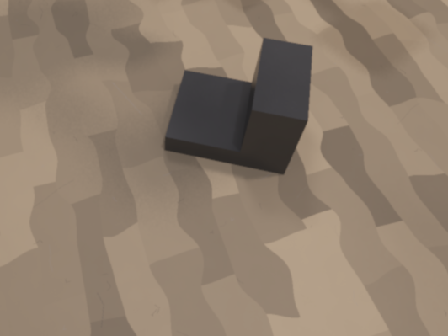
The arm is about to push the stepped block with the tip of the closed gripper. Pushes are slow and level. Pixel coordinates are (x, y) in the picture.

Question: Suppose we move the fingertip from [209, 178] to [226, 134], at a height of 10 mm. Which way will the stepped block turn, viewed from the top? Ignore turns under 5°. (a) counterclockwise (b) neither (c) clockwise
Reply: c
